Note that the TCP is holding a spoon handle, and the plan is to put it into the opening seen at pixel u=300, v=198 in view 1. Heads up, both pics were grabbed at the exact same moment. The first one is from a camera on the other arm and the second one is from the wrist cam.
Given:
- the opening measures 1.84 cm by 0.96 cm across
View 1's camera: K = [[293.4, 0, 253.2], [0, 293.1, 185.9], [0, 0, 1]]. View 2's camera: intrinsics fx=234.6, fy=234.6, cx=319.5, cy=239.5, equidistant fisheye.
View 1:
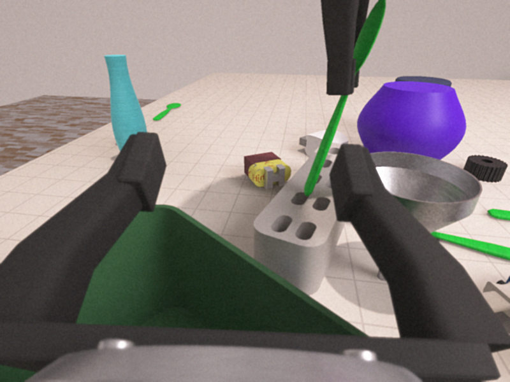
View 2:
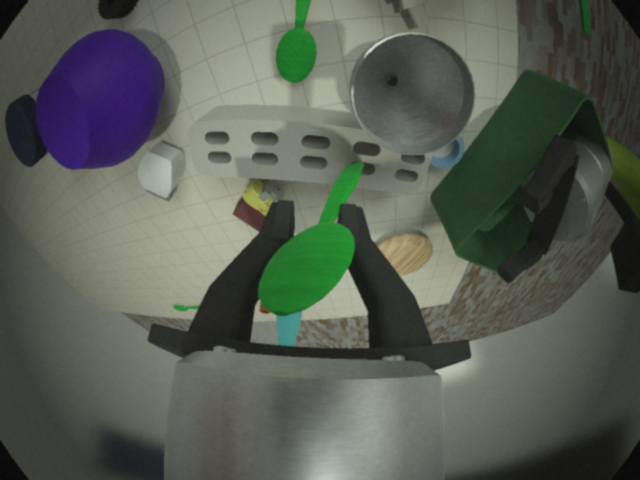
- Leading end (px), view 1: (306, 194)
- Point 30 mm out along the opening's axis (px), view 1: (303, 158)
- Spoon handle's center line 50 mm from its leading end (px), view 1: (333, 125)
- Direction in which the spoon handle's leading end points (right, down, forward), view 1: [-0.29, 0.90, 0.32]
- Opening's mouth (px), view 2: (362, 168)
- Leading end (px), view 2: (355, 164)
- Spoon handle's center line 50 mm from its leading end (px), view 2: (341, 191)
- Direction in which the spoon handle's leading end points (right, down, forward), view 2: [0.26, -0.54, 0.80]
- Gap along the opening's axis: 1 mm
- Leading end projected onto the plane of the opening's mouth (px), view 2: (354, 164)
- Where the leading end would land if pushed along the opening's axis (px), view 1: (306, 195)
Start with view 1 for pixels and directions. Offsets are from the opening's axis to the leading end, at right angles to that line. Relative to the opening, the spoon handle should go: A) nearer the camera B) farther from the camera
A
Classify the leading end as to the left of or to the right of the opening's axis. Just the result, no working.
Right
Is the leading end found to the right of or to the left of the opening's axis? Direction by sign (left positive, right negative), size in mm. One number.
-4
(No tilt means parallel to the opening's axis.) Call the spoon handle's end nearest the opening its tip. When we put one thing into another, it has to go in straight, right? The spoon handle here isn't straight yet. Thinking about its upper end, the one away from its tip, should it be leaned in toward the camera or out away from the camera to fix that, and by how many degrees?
In toward the camera, 12 degrees.
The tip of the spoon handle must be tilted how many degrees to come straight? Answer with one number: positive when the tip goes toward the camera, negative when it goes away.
-12°
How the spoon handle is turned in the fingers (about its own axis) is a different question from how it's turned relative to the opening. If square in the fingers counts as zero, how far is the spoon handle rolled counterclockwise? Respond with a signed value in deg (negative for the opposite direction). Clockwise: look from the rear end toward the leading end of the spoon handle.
22
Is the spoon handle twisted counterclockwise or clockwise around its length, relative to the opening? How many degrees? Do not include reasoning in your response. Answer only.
Counterclockwise, 27 degrees
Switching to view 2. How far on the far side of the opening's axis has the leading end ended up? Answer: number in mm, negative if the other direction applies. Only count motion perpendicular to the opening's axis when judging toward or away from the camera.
-5
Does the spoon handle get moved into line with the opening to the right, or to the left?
right
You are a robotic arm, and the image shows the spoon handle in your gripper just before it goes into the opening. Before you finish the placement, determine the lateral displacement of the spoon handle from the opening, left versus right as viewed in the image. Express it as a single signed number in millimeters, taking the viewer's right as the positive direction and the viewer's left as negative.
-4 mm
